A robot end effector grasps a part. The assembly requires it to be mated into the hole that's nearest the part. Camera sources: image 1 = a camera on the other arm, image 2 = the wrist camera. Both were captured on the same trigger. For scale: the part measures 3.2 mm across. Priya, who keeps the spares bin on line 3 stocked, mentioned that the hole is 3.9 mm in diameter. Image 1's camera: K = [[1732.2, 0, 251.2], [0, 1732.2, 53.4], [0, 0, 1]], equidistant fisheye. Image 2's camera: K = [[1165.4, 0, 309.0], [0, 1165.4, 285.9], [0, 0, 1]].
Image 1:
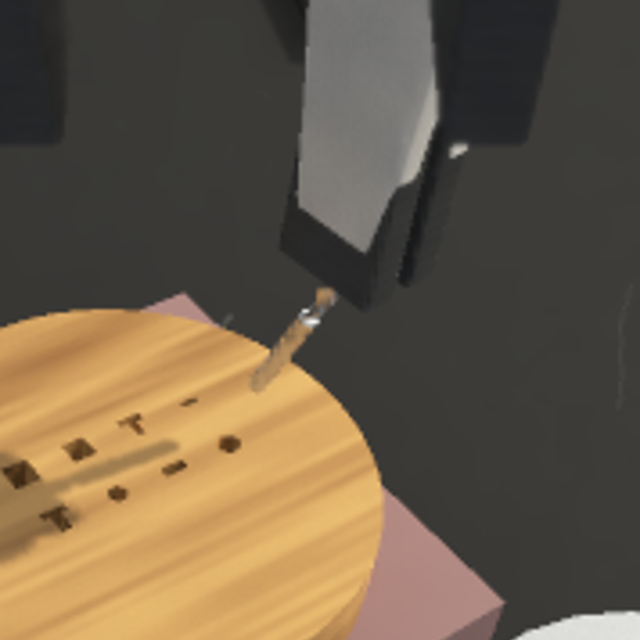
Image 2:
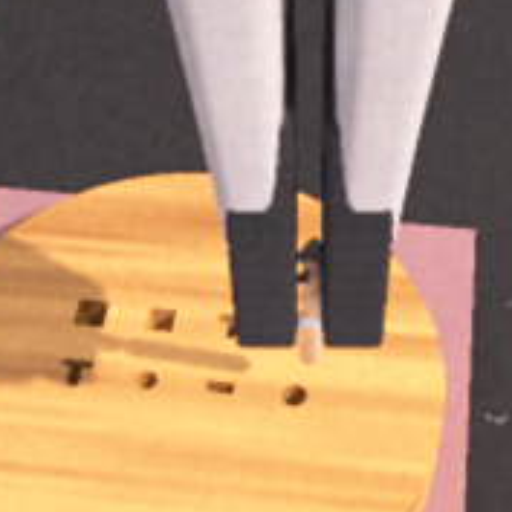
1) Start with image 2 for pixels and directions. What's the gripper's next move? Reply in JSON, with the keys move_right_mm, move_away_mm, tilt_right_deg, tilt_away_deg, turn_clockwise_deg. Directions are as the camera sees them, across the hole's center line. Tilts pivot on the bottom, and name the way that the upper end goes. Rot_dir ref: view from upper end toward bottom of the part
{"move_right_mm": -2.5, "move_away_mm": 1.5, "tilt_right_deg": 0, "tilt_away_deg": 21, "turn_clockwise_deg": 0}
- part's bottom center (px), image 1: [255, 385]
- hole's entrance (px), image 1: [228, 443]
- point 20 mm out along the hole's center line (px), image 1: [244, 358]
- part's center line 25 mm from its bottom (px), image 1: [316, 309]
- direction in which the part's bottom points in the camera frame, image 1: [-0.37, 0.61, 0.70]
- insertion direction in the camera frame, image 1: [-0.13, 0.83, 0.54]
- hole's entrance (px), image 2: [293, 394]
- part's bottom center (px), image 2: [309, 354]
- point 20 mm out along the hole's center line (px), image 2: [292, 320]
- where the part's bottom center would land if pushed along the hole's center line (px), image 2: [309, 403]
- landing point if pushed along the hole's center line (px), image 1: [245, 442]
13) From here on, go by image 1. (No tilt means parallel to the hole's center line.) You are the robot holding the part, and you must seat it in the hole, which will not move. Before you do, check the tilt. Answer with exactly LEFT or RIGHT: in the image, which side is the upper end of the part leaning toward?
RIGHT
